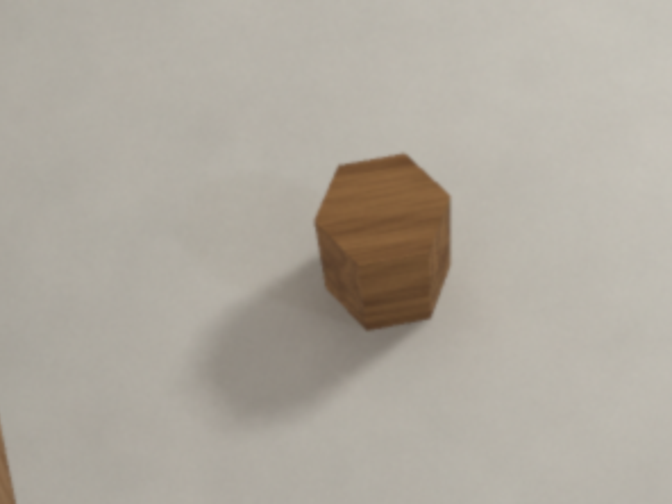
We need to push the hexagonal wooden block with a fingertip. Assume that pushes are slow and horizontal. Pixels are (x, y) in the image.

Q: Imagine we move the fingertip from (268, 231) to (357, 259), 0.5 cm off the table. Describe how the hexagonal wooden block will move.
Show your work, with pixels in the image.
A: In the image, it goes mostly right.
The center of mass is at (385, 243). Projected to the push's height, it's at (387, 269).
The push's line passes through the center of mass.
Pushing right, through the center of mass, slides it with almost no turn.
Answer: It slides along with almost no turn.
